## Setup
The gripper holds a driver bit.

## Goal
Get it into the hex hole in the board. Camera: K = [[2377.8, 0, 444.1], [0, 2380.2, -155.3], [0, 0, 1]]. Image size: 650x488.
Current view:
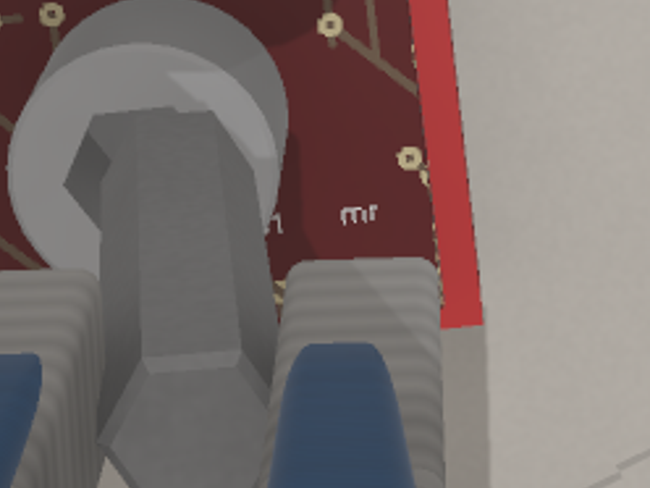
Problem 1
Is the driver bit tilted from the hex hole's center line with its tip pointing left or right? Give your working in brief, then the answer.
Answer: Tip at (177, 172)
30 mm back along its center line: (192, 378)
If it were straight, that would be at (119, 373)
The difference has a component of 70.8 px right
At about 20.25 px/mm, that's 70.8 / 20.25 = 3.5 mm
Its tail end leans asin(3.5 / 30) = 7° that way, so its tip points left
Answer: left
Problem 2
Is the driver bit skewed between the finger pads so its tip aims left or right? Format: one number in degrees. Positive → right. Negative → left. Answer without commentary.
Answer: -7
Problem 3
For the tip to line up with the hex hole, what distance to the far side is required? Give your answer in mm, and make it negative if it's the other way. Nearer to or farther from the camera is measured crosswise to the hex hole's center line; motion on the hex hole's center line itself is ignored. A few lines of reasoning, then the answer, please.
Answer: Tip at (177, 172), hex hole at (142, 176)
Gap along the axis ≈ 3.9 mm
Pushed straight in, it lands at (183, 152)
Its miss has a component of 34.8 px to the near side
Scale that way ≈ 15.05 px/mm
Offset = 34.8 / 15.05 = 2.3 mm
Answer: +2.3
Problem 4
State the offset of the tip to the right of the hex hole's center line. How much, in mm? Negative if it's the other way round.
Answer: +2.0
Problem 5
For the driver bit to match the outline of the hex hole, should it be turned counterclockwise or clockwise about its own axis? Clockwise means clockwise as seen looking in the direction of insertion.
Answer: counterclockwise
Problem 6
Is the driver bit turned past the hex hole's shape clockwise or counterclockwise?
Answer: clockwise
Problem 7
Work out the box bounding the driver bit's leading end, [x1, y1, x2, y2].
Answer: [115, 117, 239, 227]
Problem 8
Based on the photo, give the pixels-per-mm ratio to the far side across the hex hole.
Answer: 15.0
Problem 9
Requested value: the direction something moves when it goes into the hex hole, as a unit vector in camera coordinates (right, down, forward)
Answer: [-0.01, -0.20, 0.98]
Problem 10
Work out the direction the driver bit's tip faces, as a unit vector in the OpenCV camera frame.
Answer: [-0.13, -0.21, 0.97]
